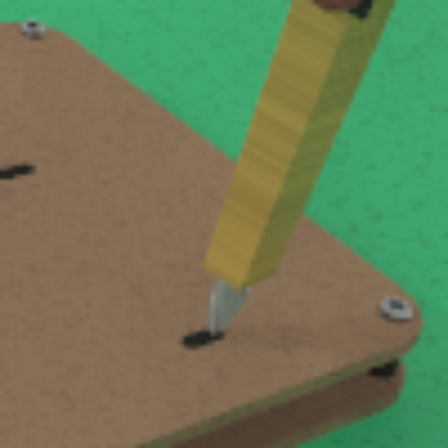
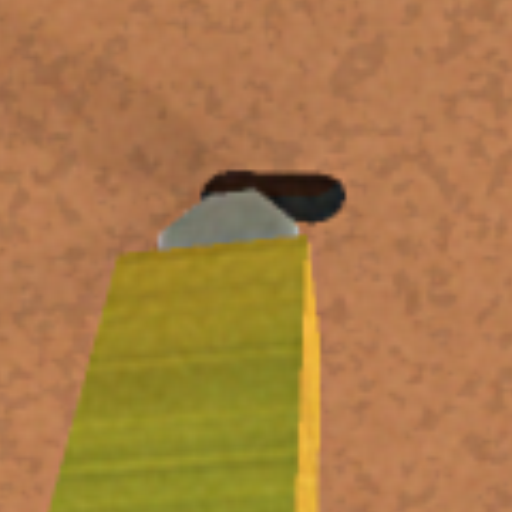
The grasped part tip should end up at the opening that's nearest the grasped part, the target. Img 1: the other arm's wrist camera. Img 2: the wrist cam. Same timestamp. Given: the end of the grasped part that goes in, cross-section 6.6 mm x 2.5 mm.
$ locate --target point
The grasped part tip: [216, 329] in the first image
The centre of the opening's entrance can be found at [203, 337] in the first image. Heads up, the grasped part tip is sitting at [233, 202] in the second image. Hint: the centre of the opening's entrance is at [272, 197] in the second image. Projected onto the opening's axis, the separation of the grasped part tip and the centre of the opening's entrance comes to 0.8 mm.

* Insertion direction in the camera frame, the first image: [-0.12, 0.83, 0.55]
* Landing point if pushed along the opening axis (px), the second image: [232, 194]
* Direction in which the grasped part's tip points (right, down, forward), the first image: [-0.26, 0.84, 0.48]
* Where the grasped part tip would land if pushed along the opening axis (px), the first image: [215, 334]
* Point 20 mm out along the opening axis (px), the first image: [232, 209]

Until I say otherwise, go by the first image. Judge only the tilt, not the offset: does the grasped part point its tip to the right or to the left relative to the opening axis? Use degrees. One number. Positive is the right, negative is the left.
-7

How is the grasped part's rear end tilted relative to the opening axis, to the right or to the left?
Right
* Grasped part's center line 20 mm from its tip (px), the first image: [266, 199]
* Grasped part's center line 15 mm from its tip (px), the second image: [210, 369]

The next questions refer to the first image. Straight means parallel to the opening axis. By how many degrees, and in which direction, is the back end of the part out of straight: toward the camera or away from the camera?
5°, away from the camera

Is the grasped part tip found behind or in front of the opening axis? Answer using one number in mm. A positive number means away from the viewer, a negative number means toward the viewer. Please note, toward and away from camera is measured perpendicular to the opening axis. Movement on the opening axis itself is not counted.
1.4

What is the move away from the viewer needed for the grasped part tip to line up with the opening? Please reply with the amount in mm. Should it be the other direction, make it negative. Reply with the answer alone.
-1.4

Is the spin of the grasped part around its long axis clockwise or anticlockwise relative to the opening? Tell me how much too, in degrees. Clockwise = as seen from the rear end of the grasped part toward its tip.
14° anticlockwise

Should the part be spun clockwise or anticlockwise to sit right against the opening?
clockwise
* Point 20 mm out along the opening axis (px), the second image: [316, 440]

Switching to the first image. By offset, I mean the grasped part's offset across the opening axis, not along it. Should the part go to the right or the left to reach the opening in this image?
The left

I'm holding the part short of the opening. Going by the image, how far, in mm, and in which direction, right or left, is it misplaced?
1.4 mm, right
